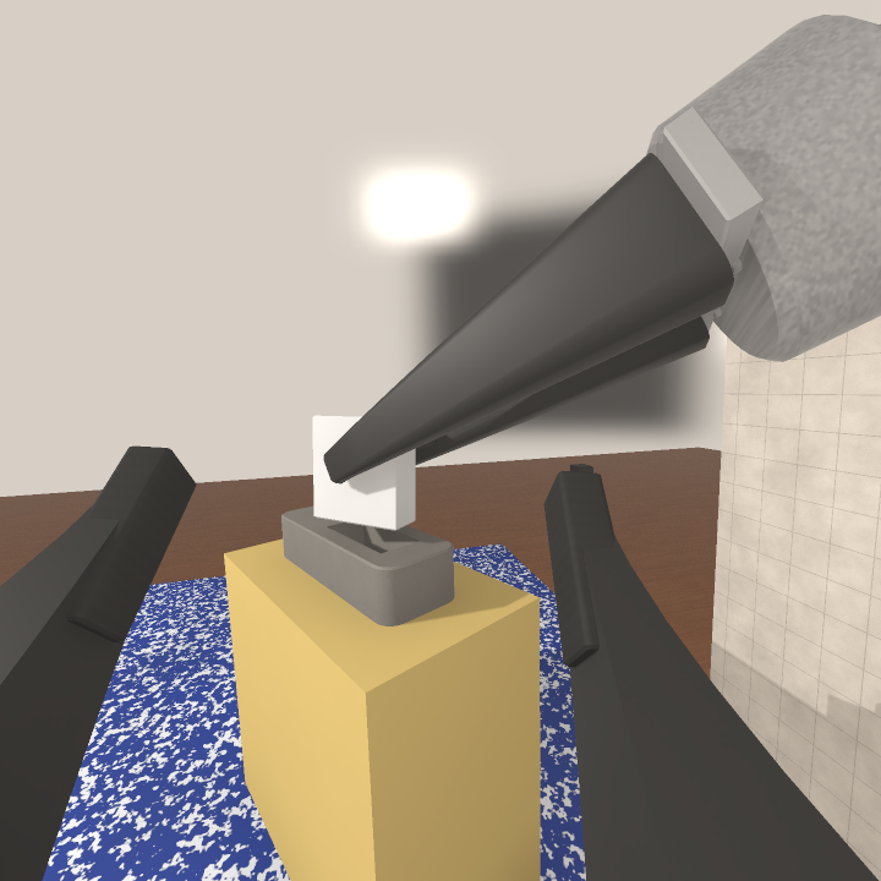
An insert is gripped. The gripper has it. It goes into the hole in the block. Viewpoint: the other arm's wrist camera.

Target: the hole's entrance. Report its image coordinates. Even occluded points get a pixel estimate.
[370, 533]

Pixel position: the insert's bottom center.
[364, 520]

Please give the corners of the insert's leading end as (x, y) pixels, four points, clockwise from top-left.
[316, 517], [337, 510], [412, 522], [395, 530]

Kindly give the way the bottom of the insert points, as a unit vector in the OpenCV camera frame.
[-0.01, 1.00, 0.09]

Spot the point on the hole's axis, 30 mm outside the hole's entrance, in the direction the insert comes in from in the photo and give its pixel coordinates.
[366, 456]

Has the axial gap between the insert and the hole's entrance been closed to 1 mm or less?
No

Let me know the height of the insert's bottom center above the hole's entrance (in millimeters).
5.9

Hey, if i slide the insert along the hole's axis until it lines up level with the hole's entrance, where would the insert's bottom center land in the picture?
[364, 535]

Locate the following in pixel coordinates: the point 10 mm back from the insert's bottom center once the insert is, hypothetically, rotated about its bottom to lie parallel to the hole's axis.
[362, 494]

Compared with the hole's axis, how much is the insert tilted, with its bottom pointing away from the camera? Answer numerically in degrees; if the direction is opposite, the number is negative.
-1

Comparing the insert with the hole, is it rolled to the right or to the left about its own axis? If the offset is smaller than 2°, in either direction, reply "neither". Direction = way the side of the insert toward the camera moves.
Right

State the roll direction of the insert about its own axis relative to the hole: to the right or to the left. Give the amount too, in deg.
23° right

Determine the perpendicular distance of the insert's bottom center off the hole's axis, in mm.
2.7
